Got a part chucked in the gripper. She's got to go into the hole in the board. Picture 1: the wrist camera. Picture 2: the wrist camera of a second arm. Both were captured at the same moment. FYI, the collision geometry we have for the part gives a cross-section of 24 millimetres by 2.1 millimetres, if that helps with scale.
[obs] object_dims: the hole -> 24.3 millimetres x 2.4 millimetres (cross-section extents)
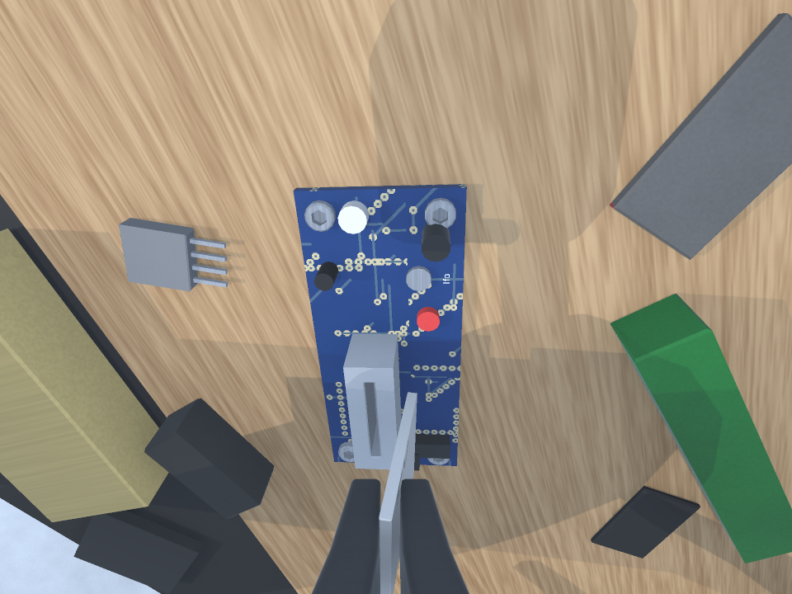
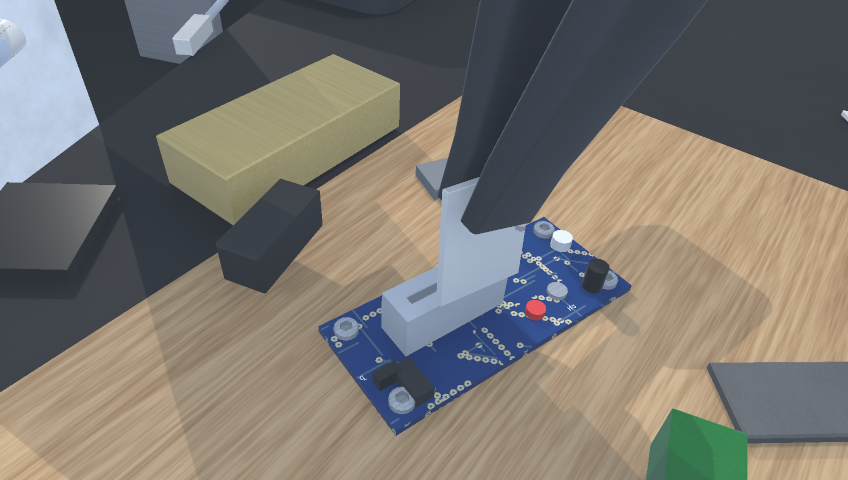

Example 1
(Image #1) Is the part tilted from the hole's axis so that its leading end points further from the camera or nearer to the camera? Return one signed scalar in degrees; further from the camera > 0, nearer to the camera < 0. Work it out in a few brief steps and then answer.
Leading end at (411, 433)
30 mm back along its center line: (387, 556)
If it were straight, that would be at (403, 562)
The difference has a component of 3.2 px nearer to the camera
At about 3.4 px/mm, that's 3.2 / 3.4 = 0.9 mm
Its back end leans asin(0.9 / 30) = 2° that way, so its leading end points further from the camera
Answer: +2
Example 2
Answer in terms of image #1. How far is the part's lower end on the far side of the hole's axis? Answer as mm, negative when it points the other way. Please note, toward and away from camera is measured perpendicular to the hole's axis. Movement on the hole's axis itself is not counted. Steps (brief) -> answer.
Image #1: leading end at (411, 433), hole at (372, 422)
Image #2: leading end at (478, 287), hole at (447, 280)
Let g be the gap along the axis, d the offset away from image #1's camera, and s the offset to the right in image #1
s ≈ 9.3 mm
In image #1 it looks 1.1 mm out along the axis: 0.71 g + 0.7 d - 0.04 s = 1.1
In image #2 it looks -0.8 mm out along the axis: 0.69 g - 0.41 d - 0.59 s = -0.8
Solving: g = 5.0 mm, d = -3.0 mm
Answer: -3.0
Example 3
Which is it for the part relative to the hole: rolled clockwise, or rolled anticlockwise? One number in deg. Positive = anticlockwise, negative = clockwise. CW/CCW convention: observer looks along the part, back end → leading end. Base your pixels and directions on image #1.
-3
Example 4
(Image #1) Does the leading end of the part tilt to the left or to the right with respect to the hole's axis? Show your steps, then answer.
Leading end at (411, 433)
30 mm back along its center line: (387, 556)
If it were straight, that would be at (403, 562)
The difference has a component of 17.1 px to the left
At about 5.77 px/mm, that's 17.1 / 5.77 = 3.0 mm
Its back end leans asin(3.0 / 30) = 6° that way, so its leading end points to the right
Answer: Right
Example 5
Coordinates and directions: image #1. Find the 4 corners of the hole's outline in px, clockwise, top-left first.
(364, 383), (374, 383), (380, 457), (371, 456)
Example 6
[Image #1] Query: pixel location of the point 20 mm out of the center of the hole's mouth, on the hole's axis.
(361, 492)
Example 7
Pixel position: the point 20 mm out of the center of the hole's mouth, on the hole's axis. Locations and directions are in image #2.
(453, 223)
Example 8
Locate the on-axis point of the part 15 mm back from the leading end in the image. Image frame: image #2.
(483, 238)
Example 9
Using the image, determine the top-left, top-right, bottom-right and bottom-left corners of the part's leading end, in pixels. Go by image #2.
(436, 302), (512, 268), (518, 273), (441, 307)
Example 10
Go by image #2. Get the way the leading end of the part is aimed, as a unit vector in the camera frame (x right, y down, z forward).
[-0.03, 0.80, 0.60]
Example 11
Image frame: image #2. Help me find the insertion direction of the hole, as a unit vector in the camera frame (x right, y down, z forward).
[-0.05, 0.73, 0.68]
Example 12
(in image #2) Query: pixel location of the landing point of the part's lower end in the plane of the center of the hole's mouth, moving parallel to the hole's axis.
(476, 301)
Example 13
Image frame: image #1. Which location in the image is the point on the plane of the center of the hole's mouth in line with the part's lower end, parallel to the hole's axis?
(412, 417)
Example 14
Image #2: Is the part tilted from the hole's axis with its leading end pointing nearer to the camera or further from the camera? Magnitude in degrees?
Nearer, 6 degrees
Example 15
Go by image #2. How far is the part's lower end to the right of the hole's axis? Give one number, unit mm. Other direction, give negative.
+8.0
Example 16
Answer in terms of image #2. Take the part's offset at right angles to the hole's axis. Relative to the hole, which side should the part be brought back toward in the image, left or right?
Left
